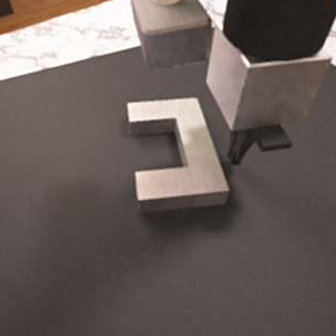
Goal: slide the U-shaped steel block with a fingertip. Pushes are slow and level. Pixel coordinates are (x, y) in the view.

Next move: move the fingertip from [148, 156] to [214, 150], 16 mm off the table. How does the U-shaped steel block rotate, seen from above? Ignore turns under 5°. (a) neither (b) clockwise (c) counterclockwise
c
